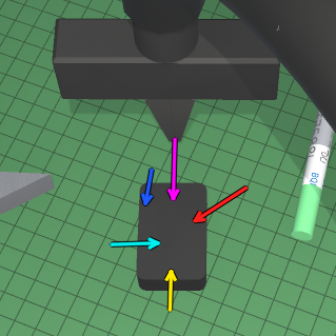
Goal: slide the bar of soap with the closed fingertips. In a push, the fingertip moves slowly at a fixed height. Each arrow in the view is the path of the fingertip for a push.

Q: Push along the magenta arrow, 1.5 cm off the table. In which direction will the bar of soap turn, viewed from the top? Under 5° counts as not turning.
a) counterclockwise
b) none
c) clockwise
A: b
